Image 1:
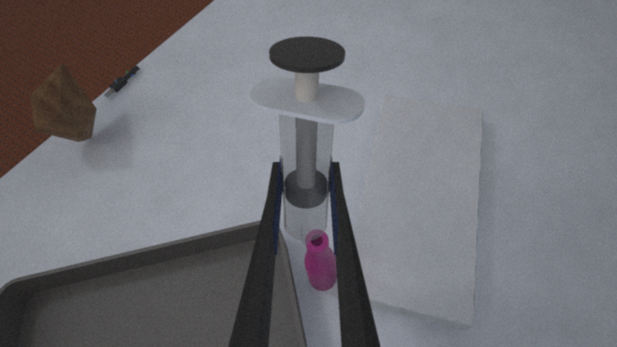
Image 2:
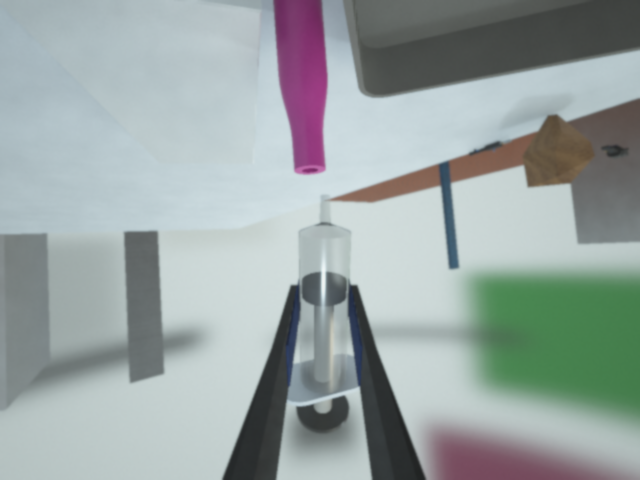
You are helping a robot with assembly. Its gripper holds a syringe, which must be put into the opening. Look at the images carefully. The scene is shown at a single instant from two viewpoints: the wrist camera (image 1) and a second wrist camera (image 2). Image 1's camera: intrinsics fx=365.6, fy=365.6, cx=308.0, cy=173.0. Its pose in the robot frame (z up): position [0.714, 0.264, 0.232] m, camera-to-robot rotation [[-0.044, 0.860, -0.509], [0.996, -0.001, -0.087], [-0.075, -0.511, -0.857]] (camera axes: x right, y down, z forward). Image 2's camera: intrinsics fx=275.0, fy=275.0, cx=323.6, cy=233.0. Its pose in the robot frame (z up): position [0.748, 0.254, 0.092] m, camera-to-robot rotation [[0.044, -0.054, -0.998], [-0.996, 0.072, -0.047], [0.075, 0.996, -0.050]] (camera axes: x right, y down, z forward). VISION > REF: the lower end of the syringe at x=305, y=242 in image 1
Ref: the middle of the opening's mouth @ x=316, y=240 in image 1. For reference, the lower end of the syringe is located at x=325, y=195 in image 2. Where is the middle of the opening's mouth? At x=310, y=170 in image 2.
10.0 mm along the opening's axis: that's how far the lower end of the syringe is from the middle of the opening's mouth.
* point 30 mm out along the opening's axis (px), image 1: x=312, y=214
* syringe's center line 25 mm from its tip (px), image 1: x=305, y=203
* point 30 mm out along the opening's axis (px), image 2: x=316, y=254
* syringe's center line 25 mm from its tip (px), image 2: x=324, y=264
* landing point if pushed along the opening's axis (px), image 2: x=323, y=165
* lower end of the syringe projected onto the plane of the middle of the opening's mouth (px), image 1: x=307, y=249
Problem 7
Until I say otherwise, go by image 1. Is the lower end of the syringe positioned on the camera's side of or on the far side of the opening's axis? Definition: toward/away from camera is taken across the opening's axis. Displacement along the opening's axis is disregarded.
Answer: camera's side
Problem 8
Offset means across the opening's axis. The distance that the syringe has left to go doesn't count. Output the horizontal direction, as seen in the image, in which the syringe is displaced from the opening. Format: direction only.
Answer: left
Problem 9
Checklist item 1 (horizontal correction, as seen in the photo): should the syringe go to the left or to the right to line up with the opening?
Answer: Right
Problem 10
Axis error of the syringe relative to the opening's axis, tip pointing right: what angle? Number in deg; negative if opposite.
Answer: -8
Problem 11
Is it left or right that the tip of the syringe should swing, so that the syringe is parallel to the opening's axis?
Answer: right
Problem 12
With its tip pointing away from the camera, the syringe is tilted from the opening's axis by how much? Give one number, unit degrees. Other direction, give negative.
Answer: -17
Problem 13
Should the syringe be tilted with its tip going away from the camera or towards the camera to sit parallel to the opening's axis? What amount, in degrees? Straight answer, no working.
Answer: 17 deg away
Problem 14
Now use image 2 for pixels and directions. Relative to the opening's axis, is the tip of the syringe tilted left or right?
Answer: right
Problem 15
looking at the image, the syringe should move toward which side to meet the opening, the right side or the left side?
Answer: the left side
